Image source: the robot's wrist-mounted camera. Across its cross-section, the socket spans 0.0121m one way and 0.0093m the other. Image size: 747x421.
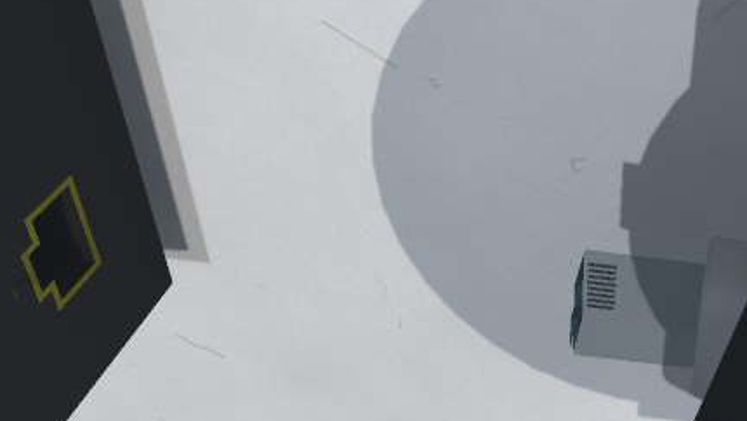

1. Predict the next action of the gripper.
It's lined up and straight, so push it straight in.
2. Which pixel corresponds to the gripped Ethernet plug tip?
(578, 302)
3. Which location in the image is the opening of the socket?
(65, 242)
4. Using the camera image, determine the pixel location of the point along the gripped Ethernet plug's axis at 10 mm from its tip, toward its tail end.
(659, 311)
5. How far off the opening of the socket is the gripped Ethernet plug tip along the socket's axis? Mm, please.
60.8 mm
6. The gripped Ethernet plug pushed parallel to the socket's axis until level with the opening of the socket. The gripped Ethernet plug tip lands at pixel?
(65, 242)
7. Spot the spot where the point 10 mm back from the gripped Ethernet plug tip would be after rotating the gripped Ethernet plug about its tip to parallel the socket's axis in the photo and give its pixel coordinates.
(659, 311)
